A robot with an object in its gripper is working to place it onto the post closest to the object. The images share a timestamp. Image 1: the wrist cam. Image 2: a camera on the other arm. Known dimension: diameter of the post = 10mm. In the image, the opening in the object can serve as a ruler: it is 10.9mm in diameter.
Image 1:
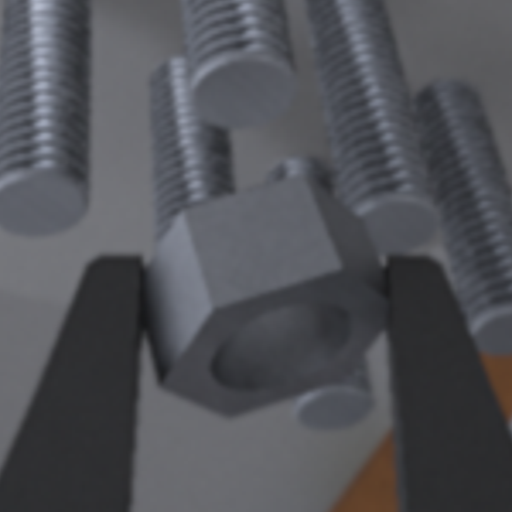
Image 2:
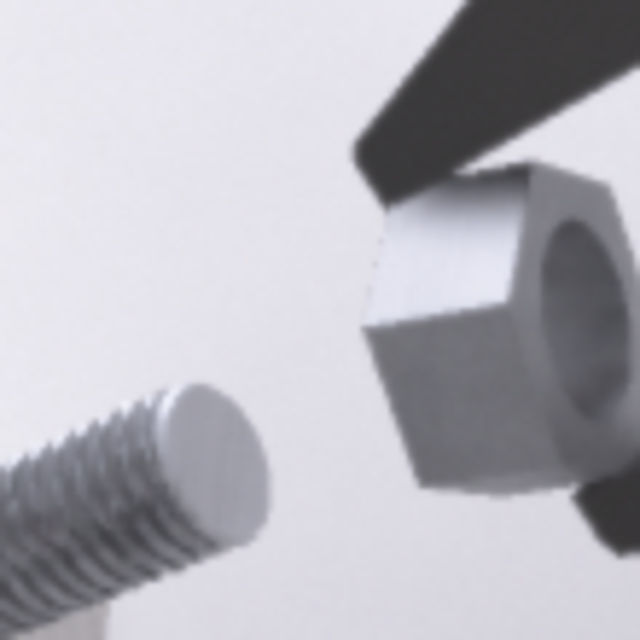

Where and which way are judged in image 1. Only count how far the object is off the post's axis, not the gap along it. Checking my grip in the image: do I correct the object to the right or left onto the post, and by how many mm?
Right, 0.9 mm
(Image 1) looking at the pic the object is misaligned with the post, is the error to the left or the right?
to the left
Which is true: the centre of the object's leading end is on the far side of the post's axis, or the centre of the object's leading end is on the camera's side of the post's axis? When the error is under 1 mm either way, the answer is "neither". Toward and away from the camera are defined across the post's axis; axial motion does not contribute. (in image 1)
neither
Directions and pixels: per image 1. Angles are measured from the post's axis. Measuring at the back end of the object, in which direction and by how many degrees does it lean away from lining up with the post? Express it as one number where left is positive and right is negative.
-11.5°
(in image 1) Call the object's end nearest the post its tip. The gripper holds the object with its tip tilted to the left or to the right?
The tip is tilted to the left.
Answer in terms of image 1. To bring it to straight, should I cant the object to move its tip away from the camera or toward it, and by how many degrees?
Tip away from the camera, 2.1°
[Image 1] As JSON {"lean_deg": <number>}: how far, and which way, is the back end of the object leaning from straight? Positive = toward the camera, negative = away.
{"lean_deg": -2.1}
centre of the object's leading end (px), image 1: (248, 249)
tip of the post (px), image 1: (243, 95)
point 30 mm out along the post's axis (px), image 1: (281, 427)
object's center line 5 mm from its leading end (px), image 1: (268, 305)
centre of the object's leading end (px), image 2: (445, 345)
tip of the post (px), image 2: (220, 460)
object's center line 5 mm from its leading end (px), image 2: (528, 330)
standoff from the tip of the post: 15.9 mm
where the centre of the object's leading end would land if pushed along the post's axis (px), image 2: (214, 443)
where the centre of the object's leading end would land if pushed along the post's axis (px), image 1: (232, 93)
